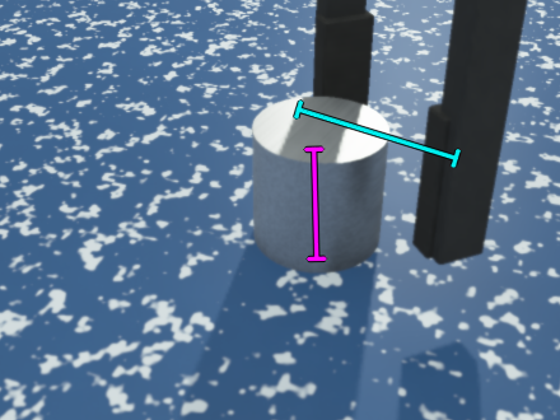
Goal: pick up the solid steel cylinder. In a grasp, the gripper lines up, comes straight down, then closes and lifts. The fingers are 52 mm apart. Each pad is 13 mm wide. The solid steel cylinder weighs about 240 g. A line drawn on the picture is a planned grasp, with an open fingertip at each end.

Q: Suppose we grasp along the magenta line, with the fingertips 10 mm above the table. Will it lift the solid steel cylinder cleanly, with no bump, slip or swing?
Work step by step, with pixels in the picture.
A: Open fingertips: [316, 258] and [313, 149]
Way in: clear.
The fingers overlap it by 23 mm from their tips.
Width at the pads: 34 mm
Once gripped, the pads press on it head-on.
Weight: about 240 g
Center of mass: [318, 181], 1 mm horizontally from the middle of where it's gripped
The pads can hold that.
Answer: Yes
